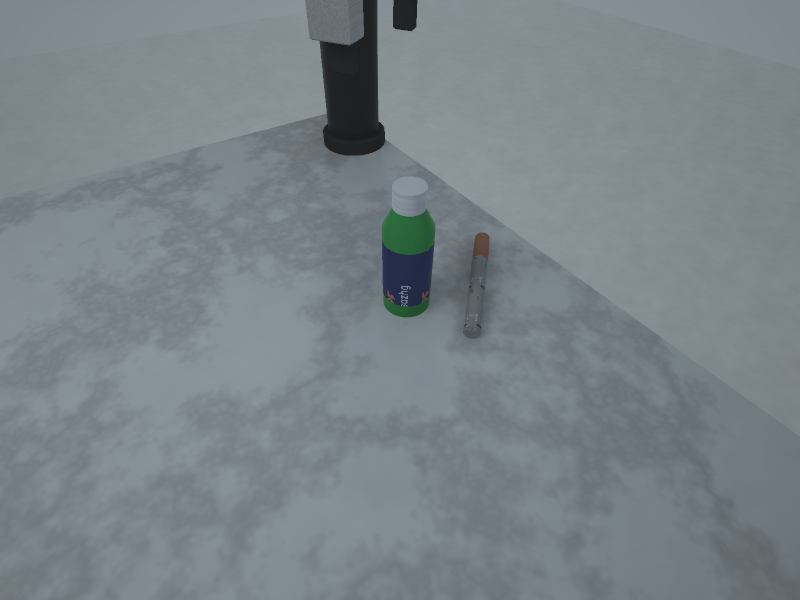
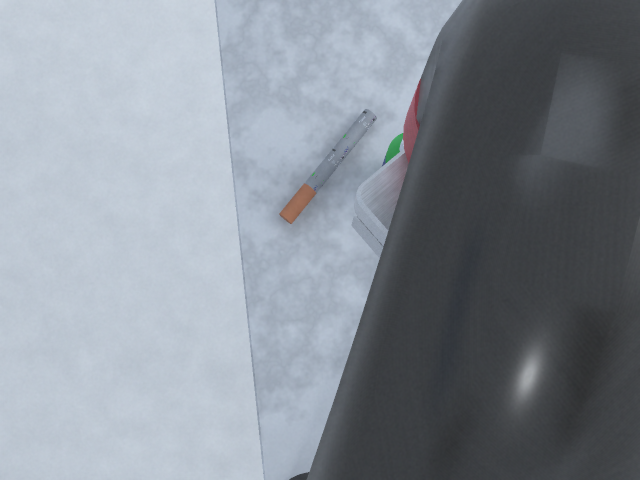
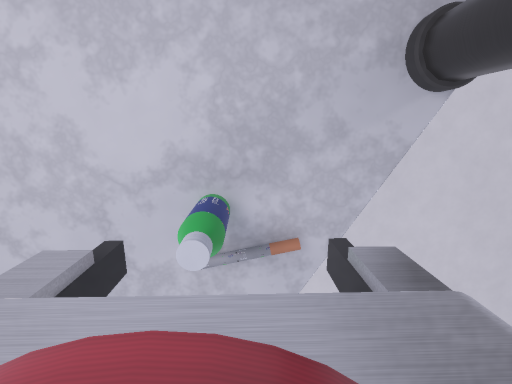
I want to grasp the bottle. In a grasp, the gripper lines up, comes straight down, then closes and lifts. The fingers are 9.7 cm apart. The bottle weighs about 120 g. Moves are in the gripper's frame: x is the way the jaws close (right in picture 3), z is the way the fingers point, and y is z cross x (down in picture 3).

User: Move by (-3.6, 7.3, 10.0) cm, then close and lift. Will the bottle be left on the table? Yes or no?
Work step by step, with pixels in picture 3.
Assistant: Open fingertips: (145, 278) and (251, 276)
Their height above the table: 11.1 cm
Way in: clear.
Between the pads: nothing. They close 0.8 cm to the side of it.
Answer: Yes
